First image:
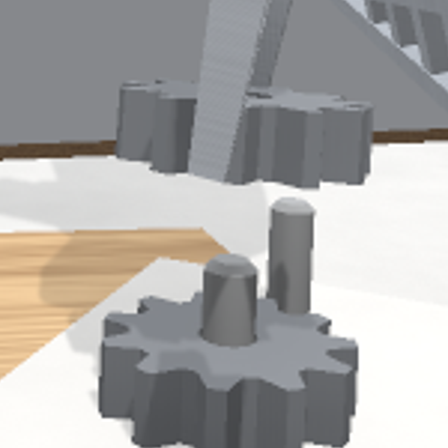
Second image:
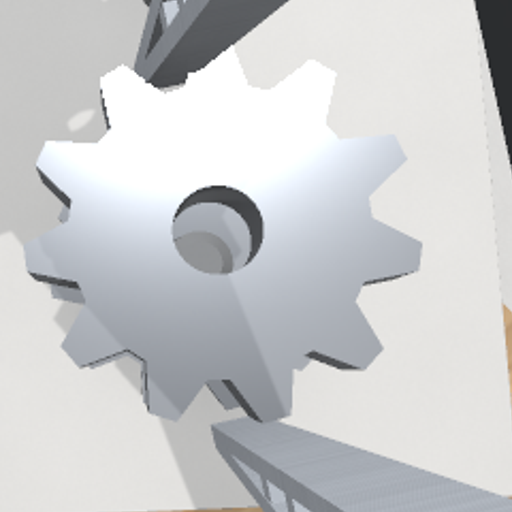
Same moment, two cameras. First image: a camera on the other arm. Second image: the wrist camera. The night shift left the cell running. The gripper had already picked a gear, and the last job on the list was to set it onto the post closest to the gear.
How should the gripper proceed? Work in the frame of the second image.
Tilt the gear's tail end 3° down in the image, pivoting on its leading end. Shift the gear 2.4 mm down in the image. Then slide it straight on.
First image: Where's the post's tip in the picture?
(231, 259)
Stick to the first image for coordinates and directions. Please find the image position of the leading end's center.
(239, 162)
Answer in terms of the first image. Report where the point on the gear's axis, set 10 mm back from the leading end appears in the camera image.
(243, 117)
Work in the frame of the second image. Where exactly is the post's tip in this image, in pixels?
(200, 263)
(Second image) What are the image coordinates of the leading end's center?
(209, 242)
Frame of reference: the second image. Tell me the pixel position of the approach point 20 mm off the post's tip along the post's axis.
(208, 257)
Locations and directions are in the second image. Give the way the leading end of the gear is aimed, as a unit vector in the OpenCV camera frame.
[0.13, 0.09, 0.99]
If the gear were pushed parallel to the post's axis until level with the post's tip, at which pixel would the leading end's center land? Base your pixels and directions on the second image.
(200, 250)
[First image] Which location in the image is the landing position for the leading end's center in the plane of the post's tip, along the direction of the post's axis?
(235, 256)
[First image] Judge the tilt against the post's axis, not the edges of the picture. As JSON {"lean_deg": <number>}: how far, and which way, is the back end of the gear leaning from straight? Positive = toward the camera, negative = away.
{"lean_deg": -3}
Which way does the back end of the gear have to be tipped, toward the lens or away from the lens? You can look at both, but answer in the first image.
Toward the lens
